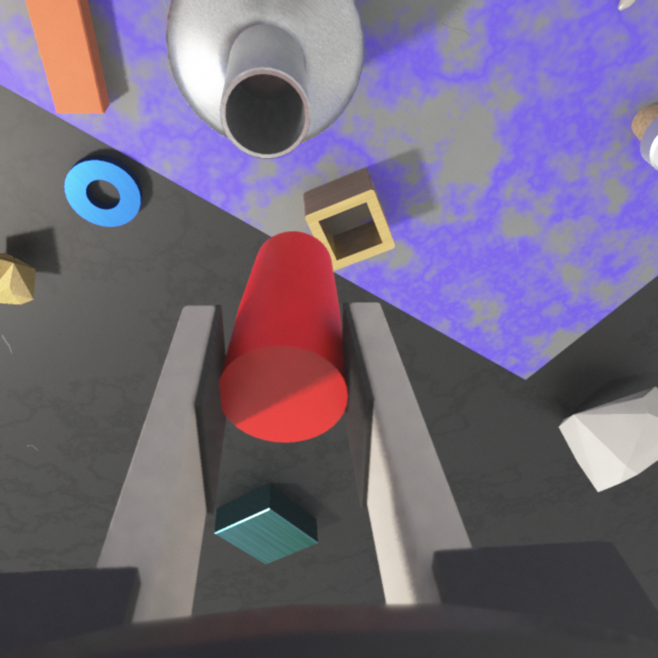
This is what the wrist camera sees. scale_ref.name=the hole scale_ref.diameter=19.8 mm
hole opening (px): (265, 116)
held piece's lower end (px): (294, 265)
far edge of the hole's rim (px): (266, 154)
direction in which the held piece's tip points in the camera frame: [0.00, -0.59, 0.81]
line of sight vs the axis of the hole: 20 deg
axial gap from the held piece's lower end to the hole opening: 41 mm
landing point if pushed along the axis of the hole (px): (289, 180)
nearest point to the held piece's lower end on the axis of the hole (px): (263, 192)
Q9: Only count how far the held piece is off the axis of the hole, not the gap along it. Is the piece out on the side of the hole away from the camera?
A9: Yes
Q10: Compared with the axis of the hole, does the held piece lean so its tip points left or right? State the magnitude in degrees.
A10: right, 4 deg
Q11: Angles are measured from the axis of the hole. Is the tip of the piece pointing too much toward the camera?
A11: No
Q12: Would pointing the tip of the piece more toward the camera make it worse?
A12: No
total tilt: 6 deg
